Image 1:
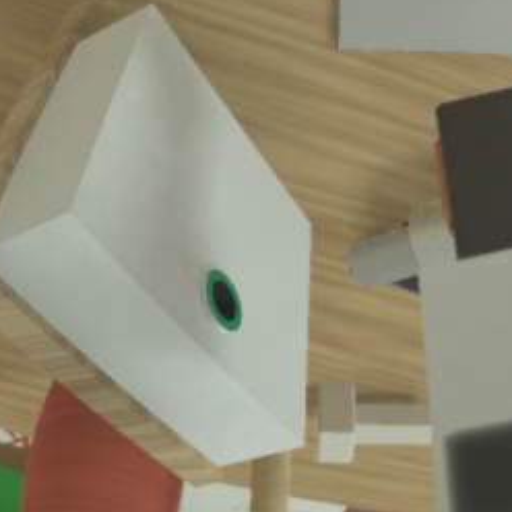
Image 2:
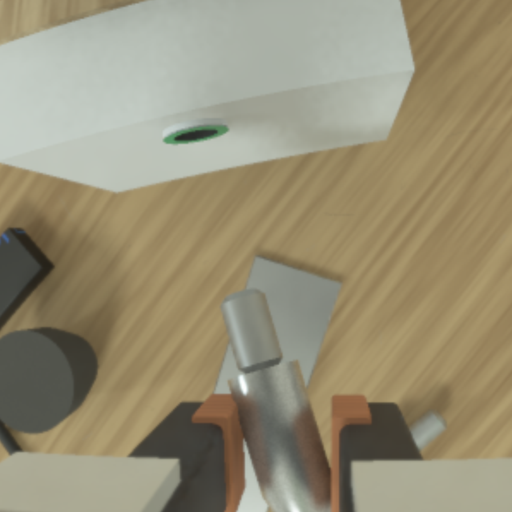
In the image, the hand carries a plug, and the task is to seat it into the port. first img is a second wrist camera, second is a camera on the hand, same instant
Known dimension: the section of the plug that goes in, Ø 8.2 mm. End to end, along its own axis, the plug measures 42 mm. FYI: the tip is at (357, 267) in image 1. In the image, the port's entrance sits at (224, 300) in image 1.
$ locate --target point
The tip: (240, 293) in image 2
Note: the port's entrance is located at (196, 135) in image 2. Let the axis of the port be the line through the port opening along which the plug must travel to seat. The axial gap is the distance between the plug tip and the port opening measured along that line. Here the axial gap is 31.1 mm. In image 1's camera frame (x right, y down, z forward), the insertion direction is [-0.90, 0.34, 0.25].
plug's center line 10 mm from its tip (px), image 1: (407, 251)
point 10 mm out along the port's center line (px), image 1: (268, 285)
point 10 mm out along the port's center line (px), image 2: (204, 185)
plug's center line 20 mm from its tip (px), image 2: (272, 403)
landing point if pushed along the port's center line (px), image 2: (210, 121)
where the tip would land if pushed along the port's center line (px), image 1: (206, 319)

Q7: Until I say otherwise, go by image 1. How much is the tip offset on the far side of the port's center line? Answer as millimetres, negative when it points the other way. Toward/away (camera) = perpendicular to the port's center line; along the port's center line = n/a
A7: -9.2

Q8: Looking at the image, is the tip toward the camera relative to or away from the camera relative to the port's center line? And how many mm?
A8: 9.2 mm toward

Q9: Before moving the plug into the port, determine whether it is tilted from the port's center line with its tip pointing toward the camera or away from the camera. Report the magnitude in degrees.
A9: 11° away

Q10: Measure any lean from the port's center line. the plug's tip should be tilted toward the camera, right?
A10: yes

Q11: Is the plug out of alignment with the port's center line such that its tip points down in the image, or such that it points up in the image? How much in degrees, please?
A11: 1° up

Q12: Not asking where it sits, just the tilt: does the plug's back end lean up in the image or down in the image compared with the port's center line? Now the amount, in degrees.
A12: 1° down

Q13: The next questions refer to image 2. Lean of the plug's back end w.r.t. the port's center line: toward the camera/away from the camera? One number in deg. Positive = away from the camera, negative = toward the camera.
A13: -10

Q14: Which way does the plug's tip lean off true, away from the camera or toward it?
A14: Away
